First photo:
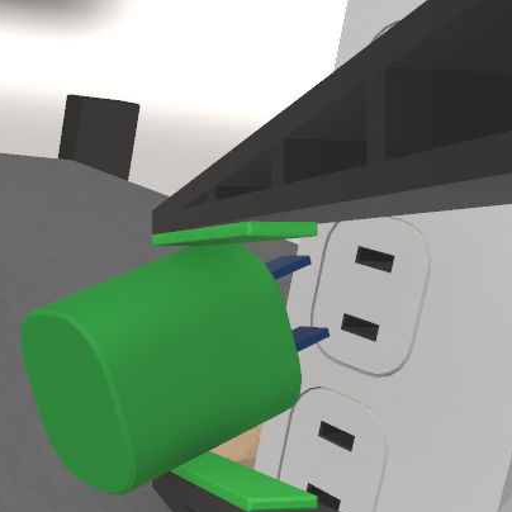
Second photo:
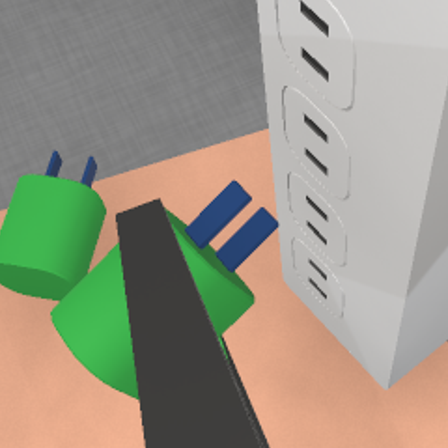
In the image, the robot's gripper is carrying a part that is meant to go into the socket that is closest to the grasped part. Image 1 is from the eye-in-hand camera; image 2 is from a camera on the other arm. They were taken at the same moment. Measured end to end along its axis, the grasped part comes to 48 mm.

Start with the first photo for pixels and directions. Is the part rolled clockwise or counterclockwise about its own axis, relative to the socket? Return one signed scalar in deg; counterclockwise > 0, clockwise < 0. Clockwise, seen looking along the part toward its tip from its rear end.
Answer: 14
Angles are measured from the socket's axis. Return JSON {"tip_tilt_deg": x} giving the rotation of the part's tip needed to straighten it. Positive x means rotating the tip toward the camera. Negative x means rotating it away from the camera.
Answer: {"tip_tilt_deg": -5}
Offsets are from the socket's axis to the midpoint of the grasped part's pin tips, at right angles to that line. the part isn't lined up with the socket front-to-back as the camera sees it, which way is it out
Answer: forward, toward the camera
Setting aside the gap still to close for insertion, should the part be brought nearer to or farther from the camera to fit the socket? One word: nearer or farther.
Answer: farther
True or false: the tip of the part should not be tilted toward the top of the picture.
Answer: True
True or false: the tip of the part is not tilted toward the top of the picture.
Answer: False
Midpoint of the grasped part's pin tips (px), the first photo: [307, 294]
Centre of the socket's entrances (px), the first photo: [367, 293]
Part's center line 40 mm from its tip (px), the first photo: [117, 382]
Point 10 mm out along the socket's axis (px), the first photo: [328, 293]
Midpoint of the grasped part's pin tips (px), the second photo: [258, 202]
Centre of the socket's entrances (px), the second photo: [316, 145]
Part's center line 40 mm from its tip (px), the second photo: [129, 331]
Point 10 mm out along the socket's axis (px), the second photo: [281, 170]
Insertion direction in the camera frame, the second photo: [0.77, -0.60, 0.23]
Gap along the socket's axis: 19.1 mm
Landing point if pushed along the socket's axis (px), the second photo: [325, 153]
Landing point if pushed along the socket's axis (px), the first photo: [382, 294]
